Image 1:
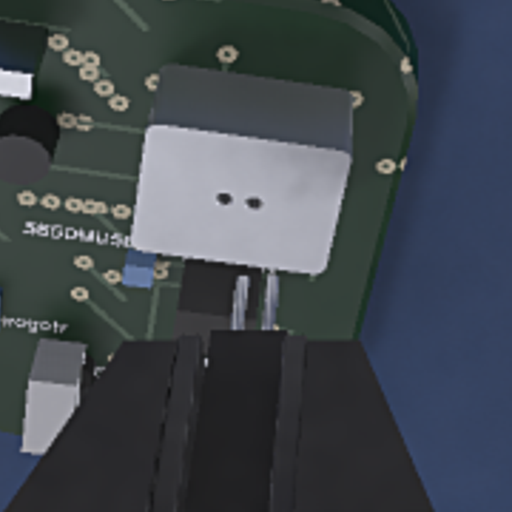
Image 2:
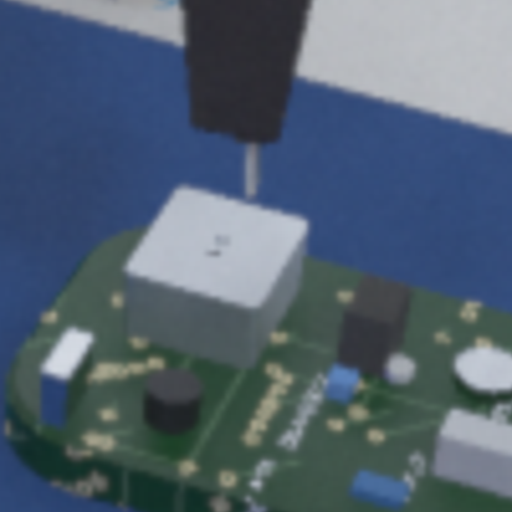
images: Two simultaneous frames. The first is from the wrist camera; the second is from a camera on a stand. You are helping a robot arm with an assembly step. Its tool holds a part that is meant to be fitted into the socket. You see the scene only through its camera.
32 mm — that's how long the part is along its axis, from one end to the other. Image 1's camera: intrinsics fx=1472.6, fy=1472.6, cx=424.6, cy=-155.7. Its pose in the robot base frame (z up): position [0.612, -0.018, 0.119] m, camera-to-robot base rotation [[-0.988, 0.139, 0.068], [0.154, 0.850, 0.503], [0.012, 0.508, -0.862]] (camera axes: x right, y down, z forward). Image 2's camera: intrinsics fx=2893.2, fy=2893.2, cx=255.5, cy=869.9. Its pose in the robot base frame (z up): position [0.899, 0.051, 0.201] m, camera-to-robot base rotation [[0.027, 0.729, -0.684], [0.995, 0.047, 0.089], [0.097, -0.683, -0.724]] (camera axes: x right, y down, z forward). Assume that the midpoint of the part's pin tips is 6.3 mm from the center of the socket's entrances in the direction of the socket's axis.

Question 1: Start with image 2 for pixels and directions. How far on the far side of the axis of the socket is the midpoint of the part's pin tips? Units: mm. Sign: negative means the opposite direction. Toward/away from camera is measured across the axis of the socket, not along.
1.9
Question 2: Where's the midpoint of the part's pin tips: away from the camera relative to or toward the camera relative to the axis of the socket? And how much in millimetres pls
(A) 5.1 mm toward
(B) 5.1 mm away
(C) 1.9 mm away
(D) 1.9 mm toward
C
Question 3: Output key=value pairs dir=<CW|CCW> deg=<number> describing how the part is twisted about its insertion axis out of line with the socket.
dir=CCW deg=11
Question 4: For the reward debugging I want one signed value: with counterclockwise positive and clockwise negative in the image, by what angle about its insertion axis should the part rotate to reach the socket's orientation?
-11°
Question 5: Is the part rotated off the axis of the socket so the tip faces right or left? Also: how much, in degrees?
right, 3°
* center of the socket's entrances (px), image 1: (238, 202)
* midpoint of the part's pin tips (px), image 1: (258, 279)
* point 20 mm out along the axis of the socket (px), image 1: (213, 392)
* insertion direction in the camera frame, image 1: [-0.01, -0.51, 0.86]
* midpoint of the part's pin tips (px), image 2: (251, 188)
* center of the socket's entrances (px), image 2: (218, 246)
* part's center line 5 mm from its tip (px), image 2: (253, 146)
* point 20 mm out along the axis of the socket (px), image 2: (235, 79)
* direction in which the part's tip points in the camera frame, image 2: [-0.04, 0.69, 0.72]
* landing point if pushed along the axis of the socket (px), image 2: (245, 239)
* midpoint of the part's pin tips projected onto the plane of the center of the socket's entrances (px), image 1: (264, 224)
